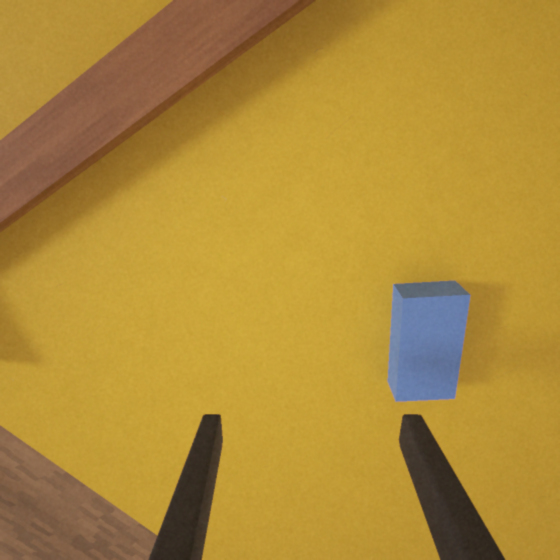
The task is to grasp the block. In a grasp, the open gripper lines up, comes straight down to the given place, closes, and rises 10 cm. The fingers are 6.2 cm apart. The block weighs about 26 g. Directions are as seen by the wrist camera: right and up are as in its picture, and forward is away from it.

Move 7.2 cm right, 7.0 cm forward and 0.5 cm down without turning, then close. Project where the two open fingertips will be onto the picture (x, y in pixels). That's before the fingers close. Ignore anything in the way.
[377, 385] and [494, 385]

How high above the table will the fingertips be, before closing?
0.7 cm

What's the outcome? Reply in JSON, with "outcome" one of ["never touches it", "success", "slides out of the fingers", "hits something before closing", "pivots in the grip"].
{"outcome": "success"}

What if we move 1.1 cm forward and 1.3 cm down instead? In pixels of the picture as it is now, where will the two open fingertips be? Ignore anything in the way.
[226, 450] and [391, 450]

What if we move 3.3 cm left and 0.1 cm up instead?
[127, 424] and [305, 424]

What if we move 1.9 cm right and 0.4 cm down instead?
[275, 438] and [454, 439]

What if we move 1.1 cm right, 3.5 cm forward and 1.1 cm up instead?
[260, 371] and [401, 371]

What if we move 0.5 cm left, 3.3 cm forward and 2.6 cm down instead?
[221, 458] and [364, 458]

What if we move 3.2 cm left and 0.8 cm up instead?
[128, 406] and [307, 406]

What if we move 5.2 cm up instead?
[222, 277] and [400, 276]
